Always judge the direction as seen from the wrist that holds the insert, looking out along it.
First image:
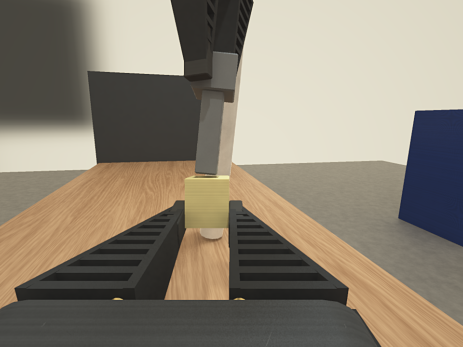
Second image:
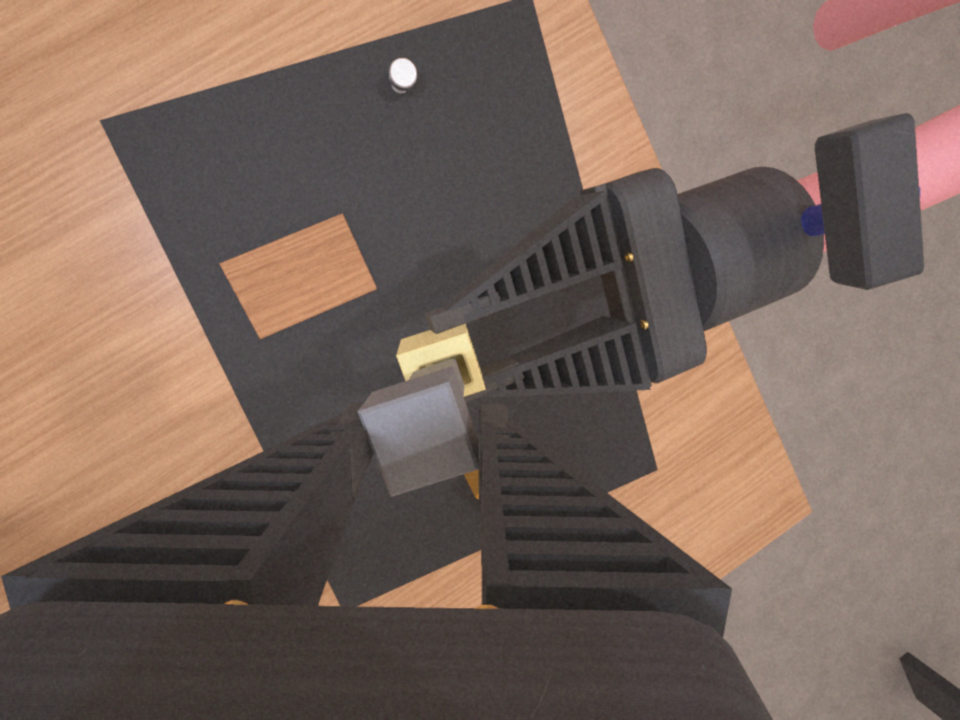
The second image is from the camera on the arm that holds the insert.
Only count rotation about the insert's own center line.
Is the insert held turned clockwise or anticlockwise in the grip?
anticlockwise

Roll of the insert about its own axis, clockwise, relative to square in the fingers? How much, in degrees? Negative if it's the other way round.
-20
